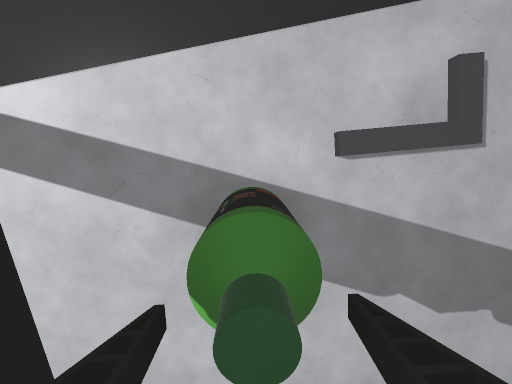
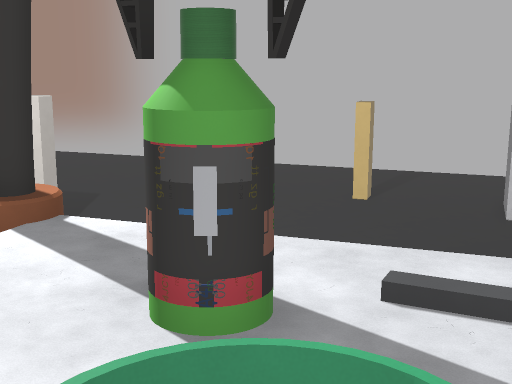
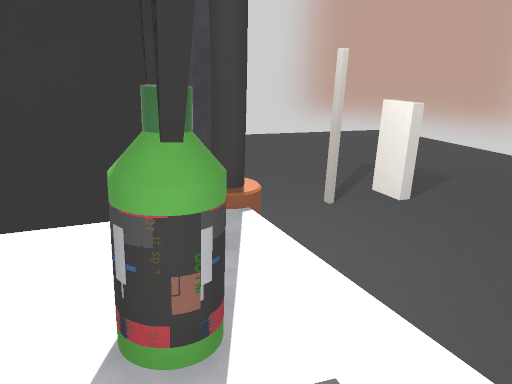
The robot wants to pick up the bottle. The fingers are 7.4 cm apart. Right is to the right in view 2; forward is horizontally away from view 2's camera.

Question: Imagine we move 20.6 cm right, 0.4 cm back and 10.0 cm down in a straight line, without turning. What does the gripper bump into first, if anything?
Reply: The bottle
